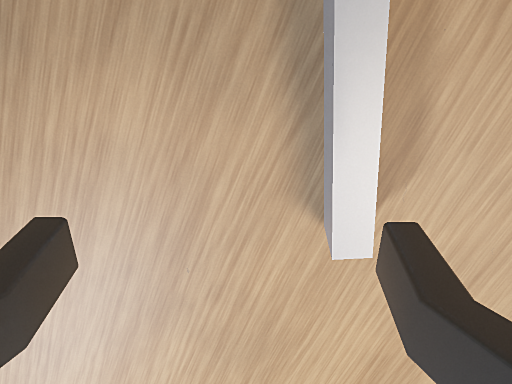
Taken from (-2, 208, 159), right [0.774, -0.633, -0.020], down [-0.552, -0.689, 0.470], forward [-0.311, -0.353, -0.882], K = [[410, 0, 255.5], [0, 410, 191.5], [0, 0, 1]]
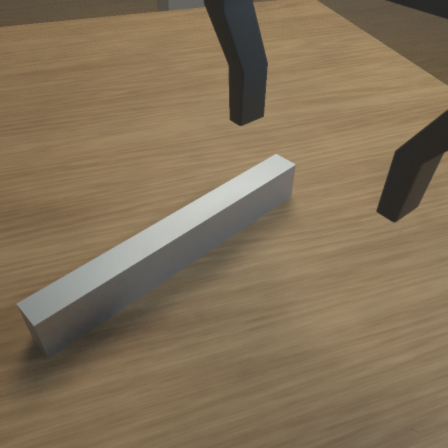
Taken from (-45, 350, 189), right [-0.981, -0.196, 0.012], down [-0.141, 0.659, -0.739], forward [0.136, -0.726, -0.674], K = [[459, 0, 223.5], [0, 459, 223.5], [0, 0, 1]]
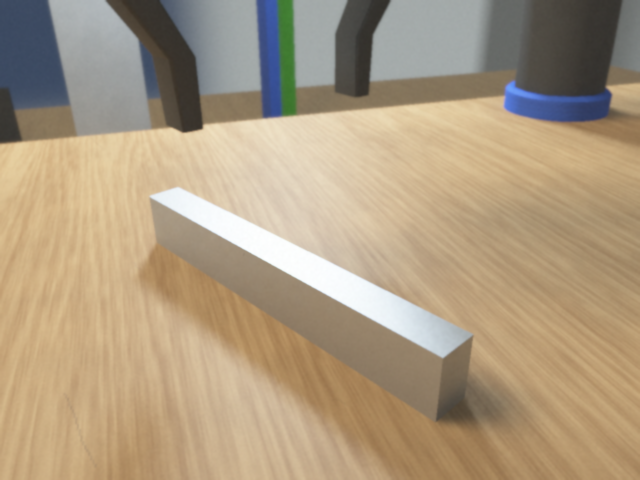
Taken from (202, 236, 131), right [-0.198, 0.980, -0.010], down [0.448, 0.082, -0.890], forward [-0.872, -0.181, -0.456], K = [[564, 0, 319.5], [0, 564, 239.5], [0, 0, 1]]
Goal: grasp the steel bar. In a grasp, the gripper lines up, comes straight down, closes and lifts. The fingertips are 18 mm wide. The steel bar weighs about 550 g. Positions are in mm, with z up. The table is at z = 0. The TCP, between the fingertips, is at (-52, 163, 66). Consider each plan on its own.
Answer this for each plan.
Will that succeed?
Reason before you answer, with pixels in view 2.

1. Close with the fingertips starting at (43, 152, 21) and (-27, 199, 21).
Open fingertips: (138, 191) and (244, 268)
Their height above the table: 21 mm
Way in: clear.
The fingers overlap it by 4 mm from their tips.
Width at the pads: 15 mm
Once gripped, the pads press on it head-on.
Weight: about 550 g
Center of mass: (180, 239), 4 mm horizontally from the middle of where it's gripped
The pads can hold that.
Answer: Yes

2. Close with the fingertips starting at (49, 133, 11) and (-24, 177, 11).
Open fingertips: (142, 184) and (244, 250)
Their height above the table: 11 mm
Way in: clear.
The fingers overlap it by 14 mm from their tips.
Width at the pads: 16 mm
Once gripped, the pads press on it head-on.
Weight: about 550 g
Center of mass: (180, 239), 19 mm horizontally from the middle of where it's gripped
The pads can hold that.
Answer: Yes

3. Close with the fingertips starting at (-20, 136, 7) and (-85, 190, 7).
Open fingertips: (247, 207) and (358, 292)
Their height above the table: 7 mm
Way in: a finger hits the steel bar at (250, 171).
Answer: No

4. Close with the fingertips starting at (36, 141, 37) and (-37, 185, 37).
Open fingertips: (153, 159) and (270, 228)
Their height above the table: 37 mm
Way in: clear.
Between the pads: nothing. They close 12 mm short of it.
Answer: No

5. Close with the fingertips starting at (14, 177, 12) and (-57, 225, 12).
Open fingertips: (176, 239) and (298, 333)
Their height above the table: 12 mm
Way in: a finger hits the steel bar at (180, 209).
Answer: No
